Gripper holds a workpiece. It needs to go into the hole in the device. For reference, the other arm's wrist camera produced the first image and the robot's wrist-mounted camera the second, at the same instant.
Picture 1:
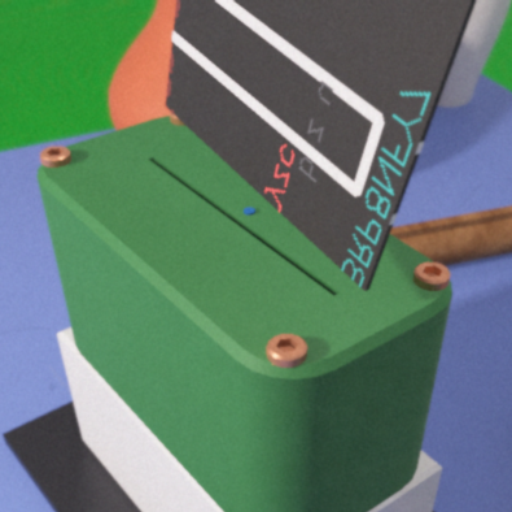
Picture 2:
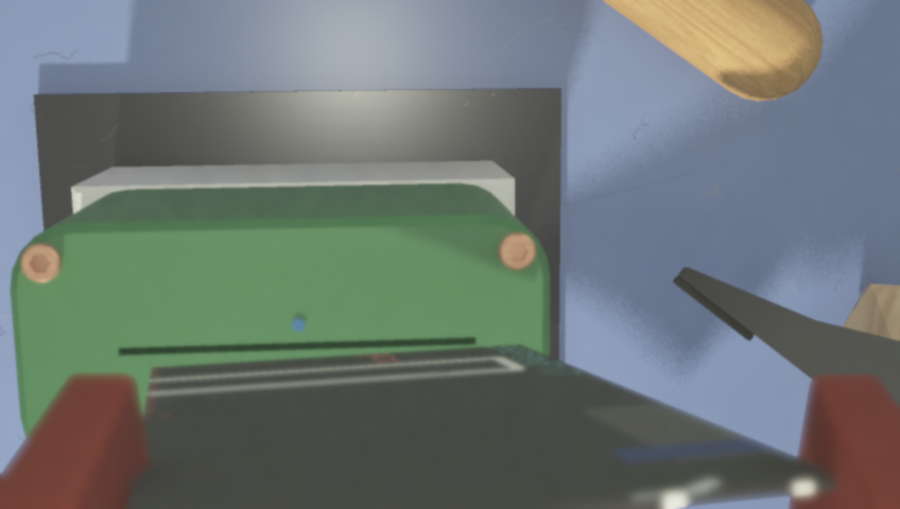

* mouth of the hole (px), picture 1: (233, 218)
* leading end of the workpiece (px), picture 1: (257, 190)
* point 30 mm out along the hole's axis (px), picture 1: (226, 38)
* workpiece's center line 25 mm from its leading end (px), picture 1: (290, 33)
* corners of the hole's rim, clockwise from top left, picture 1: (151, 161), (156, 159), (335, 289), (329, 292)
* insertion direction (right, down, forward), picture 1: [-0.01, 0.71, 0.70]
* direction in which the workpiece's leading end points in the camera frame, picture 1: [-0.21, 0.67, 0.71]
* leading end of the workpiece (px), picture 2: (342, 358)
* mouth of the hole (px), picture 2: (299, 346)
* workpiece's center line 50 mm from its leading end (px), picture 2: (411, 422)
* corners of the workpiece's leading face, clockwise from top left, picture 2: (162, 366), (511, 344), (511, 350), (162, 372)
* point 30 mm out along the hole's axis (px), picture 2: (288, 407)
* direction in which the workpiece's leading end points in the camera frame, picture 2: [-0.23, -0.04, 0.97]
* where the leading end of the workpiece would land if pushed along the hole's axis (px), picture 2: (343, 343)
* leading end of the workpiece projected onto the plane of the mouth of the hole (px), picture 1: (257, 235)
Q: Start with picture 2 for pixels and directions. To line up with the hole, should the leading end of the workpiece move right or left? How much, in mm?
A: left, 6.7 mm
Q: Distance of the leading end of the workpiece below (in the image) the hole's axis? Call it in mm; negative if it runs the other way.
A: -0.3
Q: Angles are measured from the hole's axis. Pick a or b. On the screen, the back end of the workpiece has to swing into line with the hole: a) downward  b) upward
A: a
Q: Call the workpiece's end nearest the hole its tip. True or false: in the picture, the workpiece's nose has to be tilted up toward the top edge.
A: True
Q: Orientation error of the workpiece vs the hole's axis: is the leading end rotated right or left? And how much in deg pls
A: left, 9°
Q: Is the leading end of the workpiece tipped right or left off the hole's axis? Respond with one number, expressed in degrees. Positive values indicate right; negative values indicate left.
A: -9
